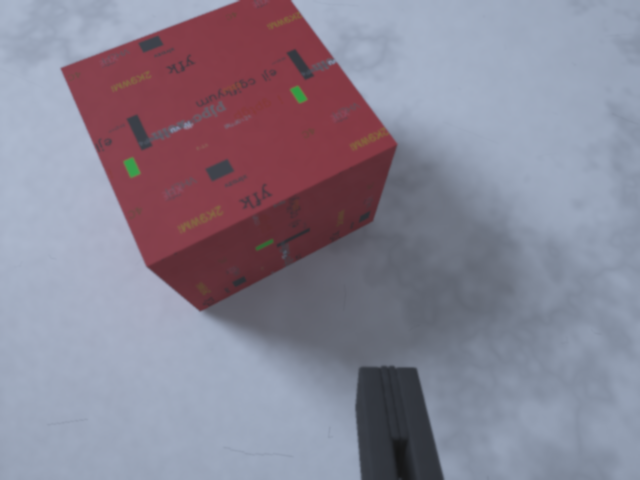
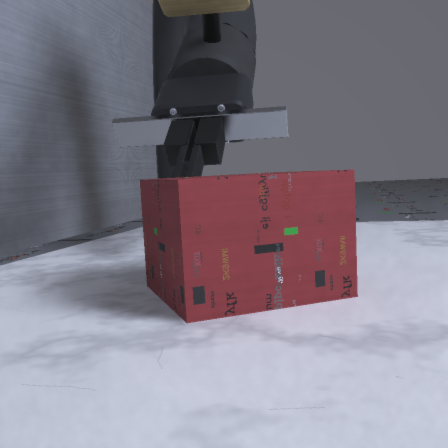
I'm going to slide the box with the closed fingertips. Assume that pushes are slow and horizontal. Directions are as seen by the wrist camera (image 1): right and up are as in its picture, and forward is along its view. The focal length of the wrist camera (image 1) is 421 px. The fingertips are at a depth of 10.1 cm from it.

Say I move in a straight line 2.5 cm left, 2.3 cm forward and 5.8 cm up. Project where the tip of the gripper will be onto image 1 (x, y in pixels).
(287, 161)

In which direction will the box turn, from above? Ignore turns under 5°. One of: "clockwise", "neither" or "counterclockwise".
counterclockwise
